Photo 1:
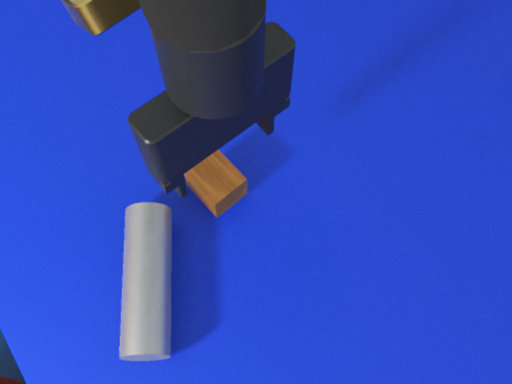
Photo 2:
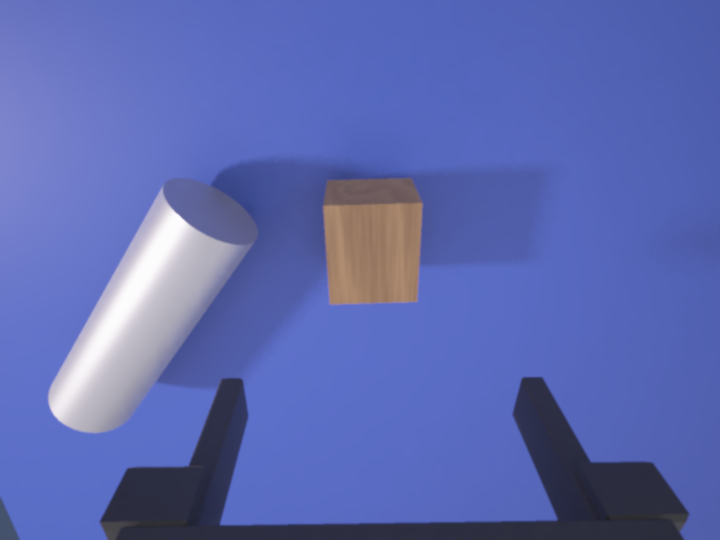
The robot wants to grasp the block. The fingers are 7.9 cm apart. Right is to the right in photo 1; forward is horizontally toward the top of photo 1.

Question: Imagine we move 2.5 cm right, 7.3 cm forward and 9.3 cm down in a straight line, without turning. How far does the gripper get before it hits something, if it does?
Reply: About 7.7 cm
